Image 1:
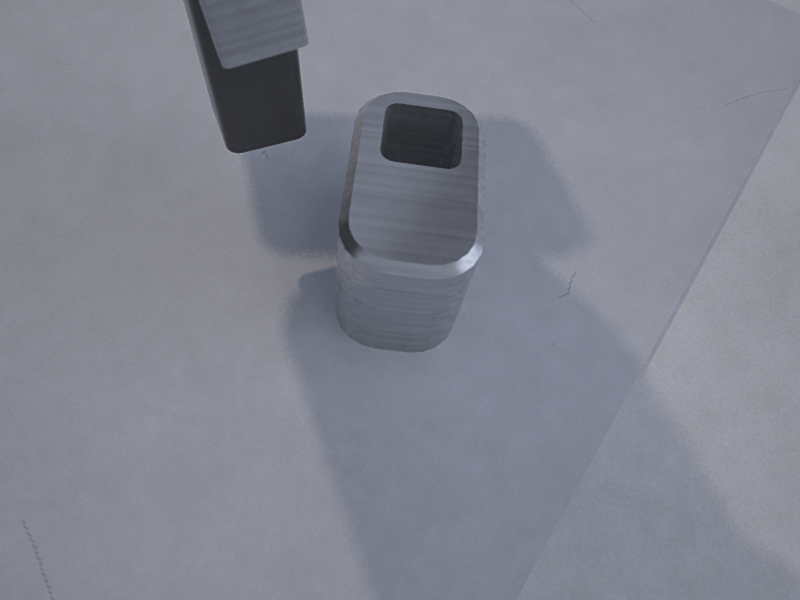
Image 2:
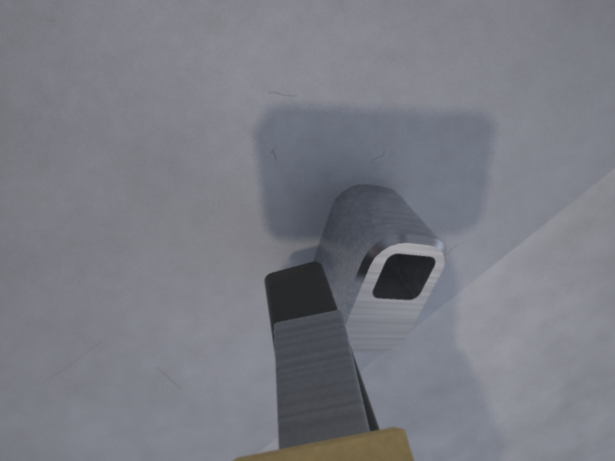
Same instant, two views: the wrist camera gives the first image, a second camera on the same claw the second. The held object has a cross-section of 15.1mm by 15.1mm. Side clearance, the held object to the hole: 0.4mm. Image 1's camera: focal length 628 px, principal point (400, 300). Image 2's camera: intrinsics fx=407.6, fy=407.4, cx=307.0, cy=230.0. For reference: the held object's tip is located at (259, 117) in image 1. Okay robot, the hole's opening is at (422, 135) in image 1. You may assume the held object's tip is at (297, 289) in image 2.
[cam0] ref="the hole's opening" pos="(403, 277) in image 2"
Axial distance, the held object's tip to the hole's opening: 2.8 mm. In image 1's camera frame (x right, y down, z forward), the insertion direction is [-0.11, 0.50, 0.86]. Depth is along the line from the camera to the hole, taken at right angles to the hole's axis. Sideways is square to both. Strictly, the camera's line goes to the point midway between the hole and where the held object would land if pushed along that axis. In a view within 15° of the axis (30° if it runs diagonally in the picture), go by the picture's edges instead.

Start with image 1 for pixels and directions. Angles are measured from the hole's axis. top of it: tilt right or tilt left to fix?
right
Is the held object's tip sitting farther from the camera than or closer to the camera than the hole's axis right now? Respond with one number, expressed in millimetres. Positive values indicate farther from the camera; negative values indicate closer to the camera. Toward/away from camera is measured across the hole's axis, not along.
-1.2
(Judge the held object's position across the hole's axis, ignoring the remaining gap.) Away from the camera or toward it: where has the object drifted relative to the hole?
Toward it
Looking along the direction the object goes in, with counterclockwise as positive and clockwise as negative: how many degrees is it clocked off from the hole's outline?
26°
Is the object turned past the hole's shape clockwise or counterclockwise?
counterclockwise
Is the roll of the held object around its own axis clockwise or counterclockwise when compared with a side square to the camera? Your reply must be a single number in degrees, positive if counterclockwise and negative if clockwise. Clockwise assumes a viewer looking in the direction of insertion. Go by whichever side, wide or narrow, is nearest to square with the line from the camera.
+8
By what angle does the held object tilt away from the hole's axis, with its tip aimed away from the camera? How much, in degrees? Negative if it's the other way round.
0
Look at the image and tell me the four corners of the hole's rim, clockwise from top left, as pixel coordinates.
(386, 101), (463, 112), (461, 170), (378, 159)
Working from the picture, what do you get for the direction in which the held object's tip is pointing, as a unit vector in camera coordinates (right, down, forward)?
[-0.05, 0.51, 0.86]
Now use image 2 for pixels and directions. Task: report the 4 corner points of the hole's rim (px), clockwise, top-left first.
(389, 252), (439, 257), (416, 300), (369, 298)
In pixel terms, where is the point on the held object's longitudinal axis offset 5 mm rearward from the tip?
(301, 302)
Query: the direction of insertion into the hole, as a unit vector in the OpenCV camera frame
[-0.23, -0.53, 0.81]
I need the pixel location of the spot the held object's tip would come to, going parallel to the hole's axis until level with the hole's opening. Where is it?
(295, 282)
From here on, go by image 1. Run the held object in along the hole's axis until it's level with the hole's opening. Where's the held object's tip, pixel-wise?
(260, 128)
